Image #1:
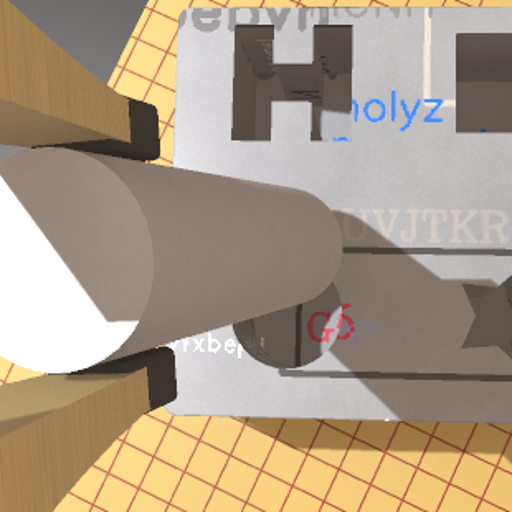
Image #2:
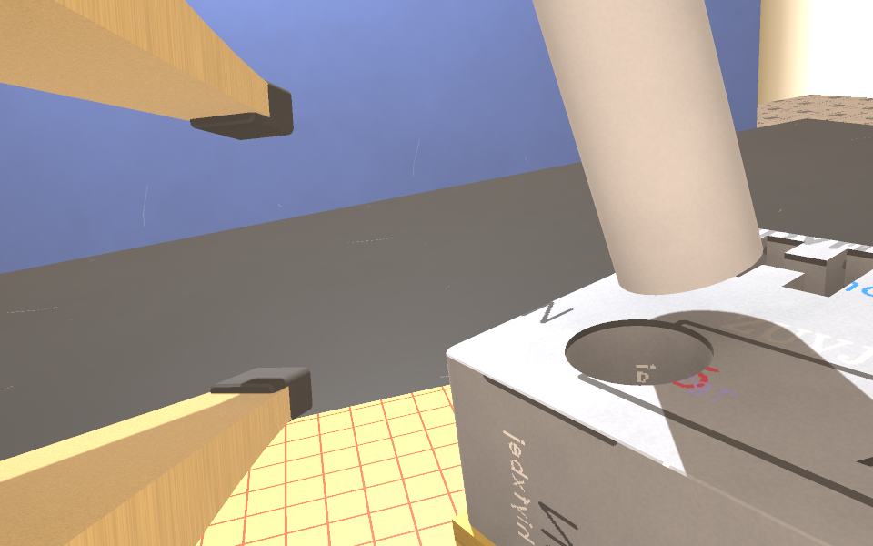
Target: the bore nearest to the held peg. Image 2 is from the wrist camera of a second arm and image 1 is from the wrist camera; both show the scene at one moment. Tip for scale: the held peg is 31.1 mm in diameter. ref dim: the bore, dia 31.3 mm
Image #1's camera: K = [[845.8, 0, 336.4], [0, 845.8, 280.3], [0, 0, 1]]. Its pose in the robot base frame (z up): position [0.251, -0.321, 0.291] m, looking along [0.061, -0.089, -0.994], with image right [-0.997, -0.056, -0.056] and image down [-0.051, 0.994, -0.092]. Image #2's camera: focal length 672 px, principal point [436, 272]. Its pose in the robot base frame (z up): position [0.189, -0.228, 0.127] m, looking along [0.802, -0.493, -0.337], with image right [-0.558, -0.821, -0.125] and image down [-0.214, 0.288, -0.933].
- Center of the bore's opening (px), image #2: [637, 349]
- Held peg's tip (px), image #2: [687, 263]
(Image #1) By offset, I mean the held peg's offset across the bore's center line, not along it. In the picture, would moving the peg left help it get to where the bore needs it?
Yes
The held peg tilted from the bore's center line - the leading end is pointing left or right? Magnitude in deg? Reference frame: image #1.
10 degrees right
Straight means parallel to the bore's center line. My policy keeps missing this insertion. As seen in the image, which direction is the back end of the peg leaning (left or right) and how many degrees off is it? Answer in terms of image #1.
Left, 10 degrees
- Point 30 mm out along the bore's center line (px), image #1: [272, 305]
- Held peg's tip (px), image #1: [285, 246]
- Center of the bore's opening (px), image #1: [286, 312]
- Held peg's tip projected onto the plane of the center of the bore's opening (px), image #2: [687, 325]
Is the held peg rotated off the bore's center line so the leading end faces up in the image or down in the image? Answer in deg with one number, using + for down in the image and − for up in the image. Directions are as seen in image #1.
-8
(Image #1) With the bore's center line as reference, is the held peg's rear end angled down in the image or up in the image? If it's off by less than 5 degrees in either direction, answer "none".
Down
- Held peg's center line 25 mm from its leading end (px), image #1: [254, 248]
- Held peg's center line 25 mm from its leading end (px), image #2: [658, 157]
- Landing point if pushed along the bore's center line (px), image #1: [291, 253]
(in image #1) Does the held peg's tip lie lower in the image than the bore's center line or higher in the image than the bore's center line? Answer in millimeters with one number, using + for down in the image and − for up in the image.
-16.5
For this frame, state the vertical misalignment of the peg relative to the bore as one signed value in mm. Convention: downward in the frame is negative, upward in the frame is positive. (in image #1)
+16.5 mm
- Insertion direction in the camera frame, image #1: [0.06, 0.09, 0.99]
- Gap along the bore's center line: 15.2 mm
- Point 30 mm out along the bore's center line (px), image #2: [633, 217]
